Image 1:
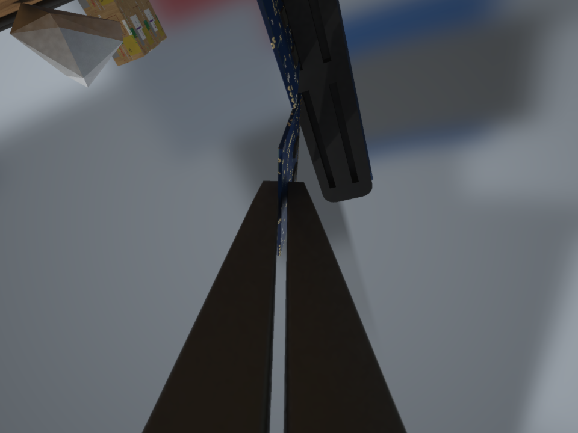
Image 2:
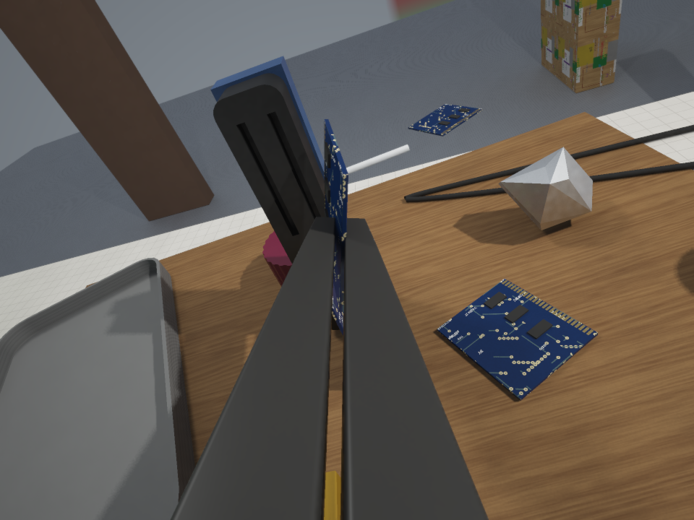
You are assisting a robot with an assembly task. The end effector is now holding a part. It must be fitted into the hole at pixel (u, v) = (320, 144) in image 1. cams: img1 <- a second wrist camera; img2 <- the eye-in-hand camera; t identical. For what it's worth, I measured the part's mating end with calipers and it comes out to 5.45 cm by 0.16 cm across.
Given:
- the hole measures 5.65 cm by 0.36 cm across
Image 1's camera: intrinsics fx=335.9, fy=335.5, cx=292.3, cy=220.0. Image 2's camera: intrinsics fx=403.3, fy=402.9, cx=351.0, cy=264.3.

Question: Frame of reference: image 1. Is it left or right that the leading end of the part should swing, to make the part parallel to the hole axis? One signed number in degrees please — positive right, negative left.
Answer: -6
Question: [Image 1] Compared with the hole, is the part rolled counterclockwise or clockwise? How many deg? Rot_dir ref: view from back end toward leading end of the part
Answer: clockwise, 20°
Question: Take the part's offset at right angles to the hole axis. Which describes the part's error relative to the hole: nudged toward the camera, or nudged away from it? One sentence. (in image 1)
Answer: It's nudged toward the camera.
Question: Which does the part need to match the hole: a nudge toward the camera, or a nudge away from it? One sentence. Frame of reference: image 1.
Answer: It needs a nudge away from the camera.
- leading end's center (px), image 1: [297, 146]
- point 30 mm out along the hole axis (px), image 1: [321, 176]
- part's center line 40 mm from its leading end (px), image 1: [283, 194]
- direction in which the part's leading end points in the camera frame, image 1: [0.15, -0.66, 0.73]
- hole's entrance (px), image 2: [298, 175]
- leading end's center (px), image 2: [326, 184]
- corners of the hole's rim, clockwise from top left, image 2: [266, 114], [275, 111], [325, 226], [318, 228]
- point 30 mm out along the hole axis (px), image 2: [295, 212]
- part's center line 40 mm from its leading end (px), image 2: [339, 235]
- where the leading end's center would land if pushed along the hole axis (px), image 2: [326, 178]
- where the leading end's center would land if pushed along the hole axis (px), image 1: [297, 141]
